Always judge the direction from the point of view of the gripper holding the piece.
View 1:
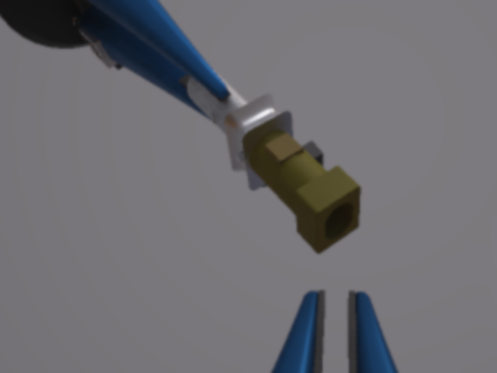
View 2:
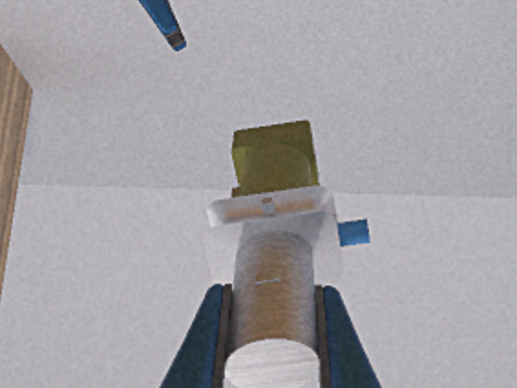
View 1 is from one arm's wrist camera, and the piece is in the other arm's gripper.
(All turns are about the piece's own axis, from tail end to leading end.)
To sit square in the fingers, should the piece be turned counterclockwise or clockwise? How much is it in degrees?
Clockwise, 10.7 degrees
